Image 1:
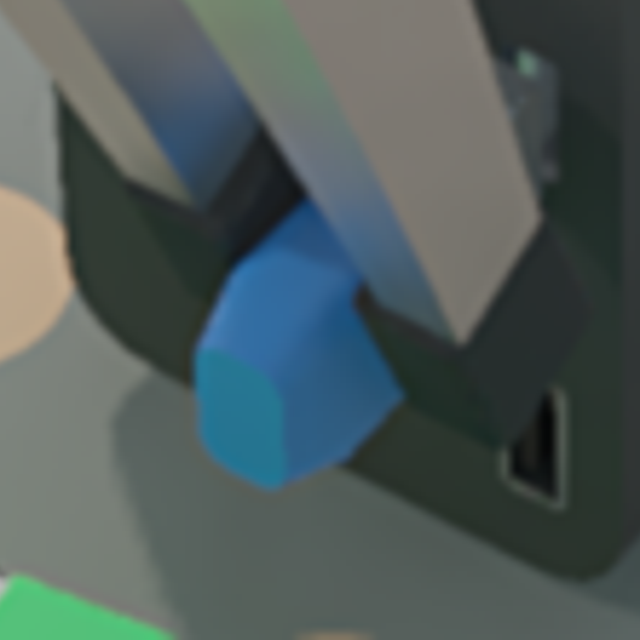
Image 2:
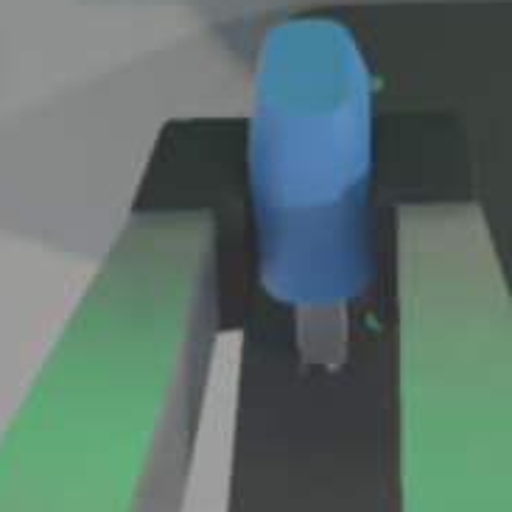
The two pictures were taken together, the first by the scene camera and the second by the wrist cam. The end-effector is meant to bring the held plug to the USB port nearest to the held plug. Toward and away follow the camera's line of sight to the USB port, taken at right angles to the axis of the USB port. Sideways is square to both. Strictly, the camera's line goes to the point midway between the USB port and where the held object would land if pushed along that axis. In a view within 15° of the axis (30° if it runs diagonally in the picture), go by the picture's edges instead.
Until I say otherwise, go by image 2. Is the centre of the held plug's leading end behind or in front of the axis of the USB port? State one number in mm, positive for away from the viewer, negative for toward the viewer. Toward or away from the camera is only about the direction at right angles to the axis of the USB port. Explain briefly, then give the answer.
Image 2: tip at (324, 314), USB port at (325, 323)
Image 1: tip at (518, 125), USB port at (529, 113)
Let g be the gap along the axis, d the offset away from image 2's camera, and s the offset to the right in image 2
s ≈ 0.0 mm
In image 2 it looks 0.9 mm out along the axis: 0.6 g + 0.8 d = 0.9
In image 1 it looks 1.2 mm out along the axis: 0.82 g + 0.47 d + 0.33 s = 1.2
Solving: g = 1.4 mm, d = 0.0 mm
Final answer: 0.0
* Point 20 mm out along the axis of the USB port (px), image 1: (371, 280)
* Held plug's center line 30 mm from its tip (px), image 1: (275, 381)
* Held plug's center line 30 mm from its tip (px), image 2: (308, 100)
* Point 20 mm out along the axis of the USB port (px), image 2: (314, 188)
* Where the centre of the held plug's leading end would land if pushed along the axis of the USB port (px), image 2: (325, 323)
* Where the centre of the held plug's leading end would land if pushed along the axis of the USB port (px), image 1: (529, 113)
